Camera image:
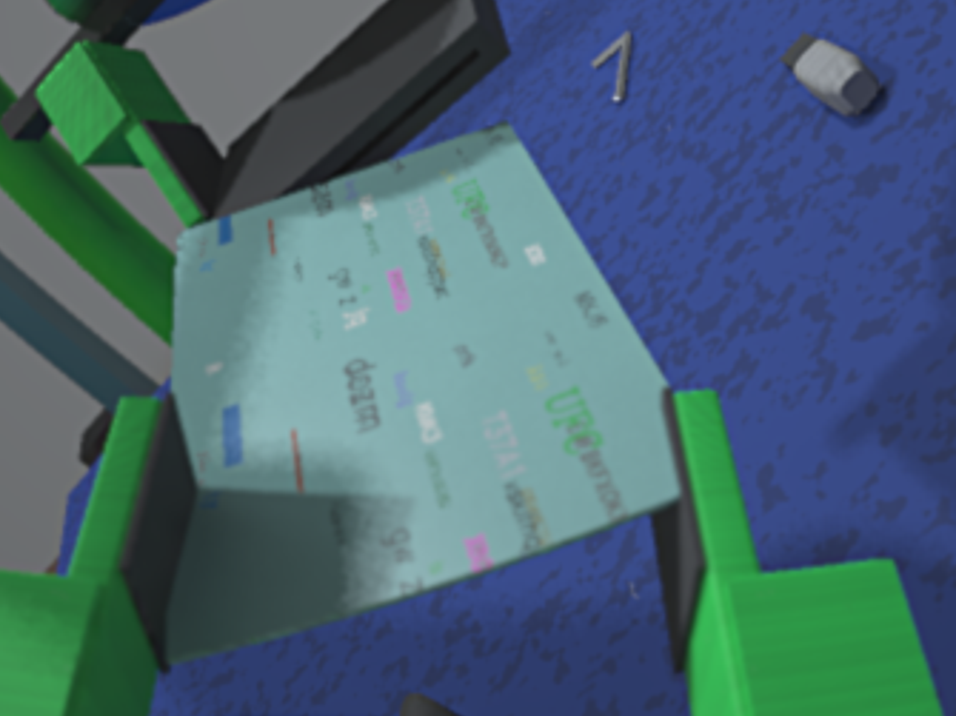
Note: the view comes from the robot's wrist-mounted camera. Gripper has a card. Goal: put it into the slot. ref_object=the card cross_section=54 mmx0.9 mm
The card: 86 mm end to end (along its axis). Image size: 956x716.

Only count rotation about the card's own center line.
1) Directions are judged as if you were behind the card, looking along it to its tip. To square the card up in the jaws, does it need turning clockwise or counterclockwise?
clockwise

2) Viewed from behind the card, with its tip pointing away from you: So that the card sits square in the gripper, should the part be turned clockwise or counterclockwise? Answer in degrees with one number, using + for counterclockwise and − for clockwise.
-15

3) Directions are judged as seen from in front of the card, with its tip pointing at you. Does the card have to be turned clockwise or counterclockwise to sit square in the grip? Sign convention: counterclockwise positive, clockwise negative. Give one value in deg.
15
